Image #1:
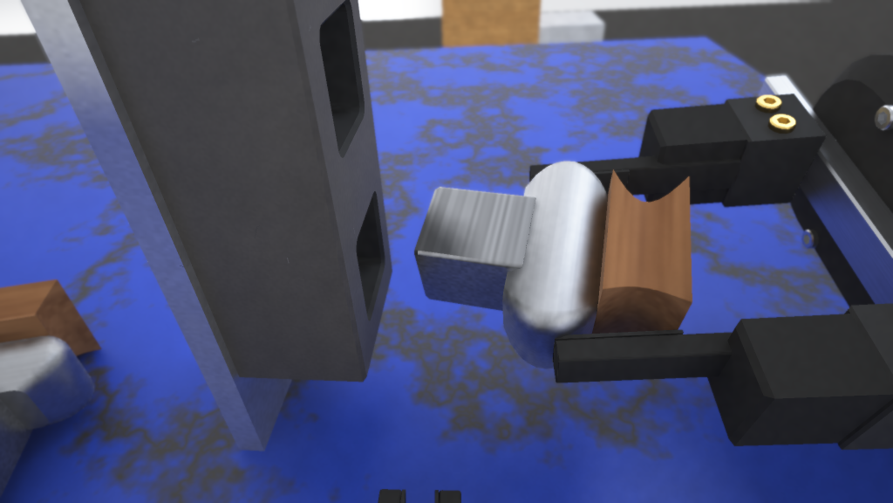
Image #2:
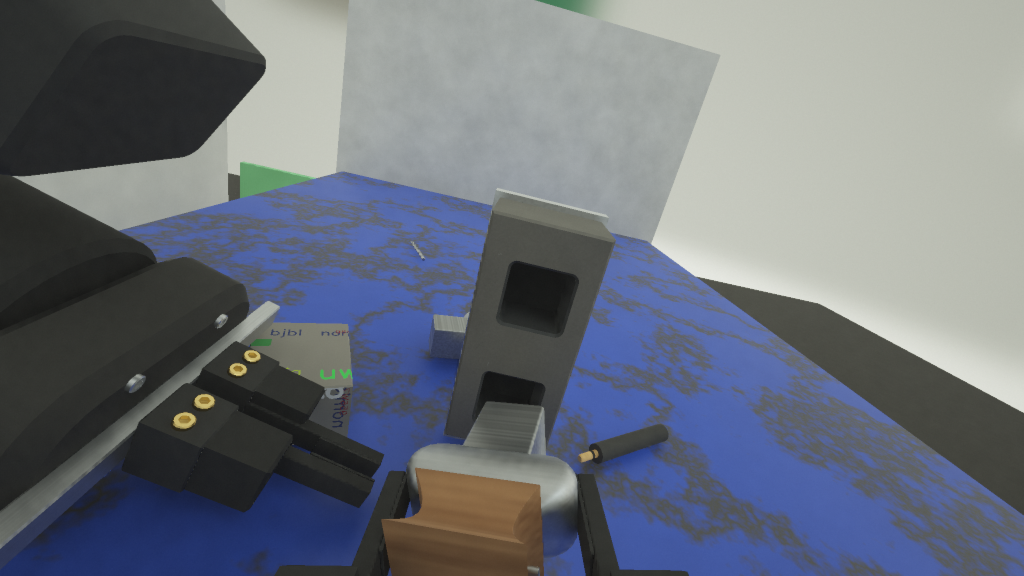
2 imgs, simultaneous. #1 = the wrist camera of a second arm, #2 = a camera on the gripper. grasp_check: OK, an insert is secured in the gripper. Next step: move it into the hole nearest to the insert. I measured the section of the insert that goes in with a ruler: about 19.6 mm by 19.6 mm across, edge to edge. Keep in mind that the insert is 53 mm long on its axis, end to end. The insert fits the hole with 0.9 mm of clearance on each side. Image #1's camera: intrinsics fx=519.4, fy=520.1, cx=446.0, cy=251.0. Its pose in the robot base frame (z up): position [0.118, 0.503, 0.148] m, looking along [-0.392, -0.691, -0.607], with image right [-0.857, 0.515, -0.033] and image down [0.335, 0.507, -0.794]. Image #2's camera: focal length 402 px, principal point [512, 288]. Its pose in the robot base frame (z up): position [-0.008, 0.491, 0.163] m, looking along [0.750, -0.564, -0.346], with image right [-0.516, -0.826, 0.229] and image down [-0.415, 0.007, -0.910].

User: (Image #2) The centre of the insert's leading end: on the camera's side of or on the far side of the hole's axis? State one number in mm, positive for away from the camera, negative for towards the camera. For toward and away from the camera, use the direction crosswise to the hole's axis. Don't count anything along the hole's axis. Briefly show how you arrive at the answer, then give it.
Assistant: Image #2: tip at [516, 428], hole at [507, 403]
Image #1: tip at [430, 243], hole at [372, 255]
Let g be the gap along the axis, d the offset away from image #2's camera, and s the offset to the right in image #2
s ≈ 3.6 mm
In image #2 it looks 7.5 mm out along the axis: 0.59 g + 0.81 d - 0.02 s = 7.5
In image #1 it looks 13.6 mm out along the axis: 0.98 g + 0.16 d + 0.15 s = 13.6
Solving: g = 13.4 mm, d = -0.4 mm
Final answer: -0.4

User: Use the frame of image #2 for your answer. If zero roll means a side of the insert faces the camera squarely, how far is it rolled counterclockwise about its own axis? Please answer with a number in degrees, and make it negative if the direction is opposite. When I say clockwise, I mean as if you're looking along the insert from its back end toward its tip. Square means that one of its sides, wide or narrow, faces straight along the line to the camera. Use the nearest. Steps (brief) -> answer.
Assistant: Across its tip, its midline runs from [489, 425] to [544, 431]
Square to the camera, that would run from [490, 417] to [542, 439]
So it's rolled about 20° counterclockwise
Final answer: 20

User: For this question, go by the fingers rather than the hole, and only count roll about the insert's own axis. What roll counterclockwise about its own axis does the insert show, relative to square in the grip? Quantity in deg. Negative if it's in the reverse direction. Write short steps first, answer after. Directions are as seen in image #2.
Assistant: Across its tip, its midline runs from [489, 425] to [544, 431]
Square in the fingers, that would run from [489, 423] to [544, 432]
So it's rolled about 5° counterclockwise
Final answer: 5

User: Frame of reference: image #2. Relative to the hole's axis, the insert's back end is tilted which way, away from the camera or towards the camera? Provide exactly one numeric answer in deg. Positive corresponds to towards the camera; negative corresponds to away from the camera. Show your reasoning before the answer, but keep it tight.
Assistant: Tip at [516, 428]
30 mm back along its center line: [489, 498]
If it were straight, that would be at [511, 505]
The difference has a component of 2.8 px towards the camera
At about 2.89 px/mm, that's 2.8 / 2.89 = 1.0 mm
Its back end leans asin(1.0 / 30) = 2° that way, so its tip points away from the camera
Final answer: 2

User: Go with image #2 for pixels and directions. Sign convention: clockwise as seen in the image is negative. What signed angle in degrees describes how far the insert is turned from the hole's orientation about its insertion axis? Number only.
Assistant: 17

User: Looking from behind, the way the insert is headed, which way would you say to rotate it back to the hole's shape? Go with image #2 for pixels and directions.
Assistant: Clockwise.

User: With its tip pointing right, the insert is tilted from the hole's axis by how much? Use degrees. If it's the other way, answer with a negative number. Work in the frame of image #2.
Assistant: 11

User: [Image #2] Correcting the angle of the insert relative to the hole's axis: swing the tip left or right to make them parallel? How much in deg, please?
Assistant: Left, 11°
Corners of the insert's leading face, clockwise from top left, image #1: [435, 187], [444, 236], [426, 297], [413, 251]
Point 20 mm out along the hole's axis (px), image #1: [457, 256]
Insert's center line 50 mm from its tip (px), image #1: [654, 273]
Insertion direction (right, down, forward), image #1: [-1.00, -0.02, 0.08]
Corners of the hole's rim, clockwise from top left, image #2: [485, 372], [544, 385], [529, 433], [473, 420]
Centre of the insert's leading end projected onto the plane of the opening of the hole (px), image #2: [517, 403]
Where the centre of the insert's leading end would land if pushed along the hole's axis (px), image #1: [374, 242]
